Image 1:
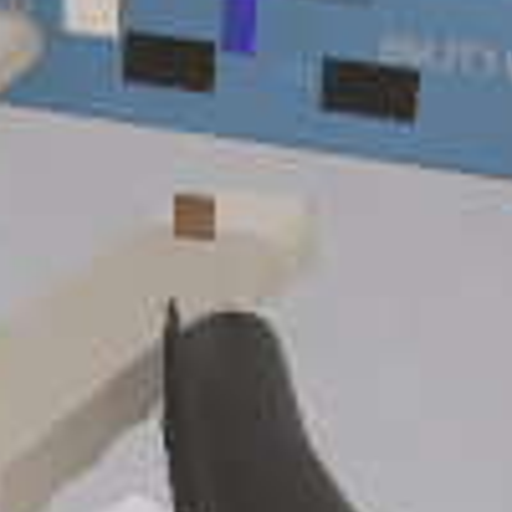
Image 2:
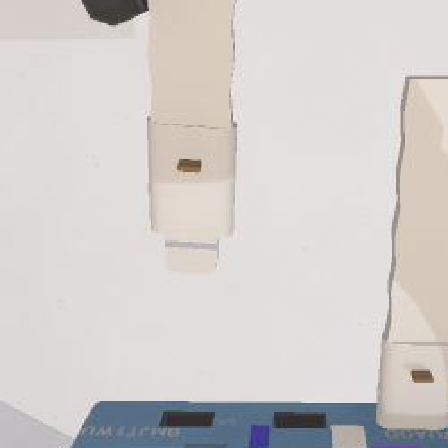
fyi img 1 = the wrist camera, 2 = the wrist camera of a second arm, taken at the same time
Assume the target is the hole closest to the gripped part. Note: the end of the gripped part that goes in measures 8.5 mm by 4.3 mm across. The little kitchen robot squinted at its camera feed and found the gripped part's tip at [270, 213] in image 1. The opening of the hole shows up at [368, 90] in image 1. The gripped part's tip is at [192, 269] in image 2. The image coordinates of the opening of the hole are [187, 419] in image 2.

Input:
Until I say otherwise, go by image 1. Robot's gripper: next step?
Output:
Swing the gripped part's back end 5 degrees right and 4 degrees down in the image, pivoting on its tip. Roll it 3 degrees clockwise, as seen from its back end. Shift the gripped part 2 mm right and 3 mm up in the image. Then slide it straight in.
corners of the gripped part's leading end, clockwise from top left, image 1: [234, 189], [307, 199], [306, 236], [233, 226]
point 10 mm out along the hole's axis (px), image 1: [345, 120]
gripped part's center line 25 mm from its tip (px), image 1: [164, 295]
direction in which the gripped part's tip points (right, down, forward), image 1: [0.43, -0.28, 0.86]
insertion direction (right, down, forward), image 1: [0.36, -0.37, 0.86]
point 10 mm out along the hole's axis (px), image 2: [183, 372]
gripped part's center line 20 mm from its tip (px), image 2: [192, 150]
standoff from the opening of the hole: 28 mm
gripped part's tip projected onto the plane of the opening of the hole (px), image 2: [202, 410]
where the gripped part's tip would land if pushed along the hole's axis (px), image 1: [343, 116]
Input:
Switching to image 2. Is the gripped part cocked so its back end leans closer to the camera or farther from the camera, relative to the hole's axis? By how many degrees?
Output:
5 degrees closer
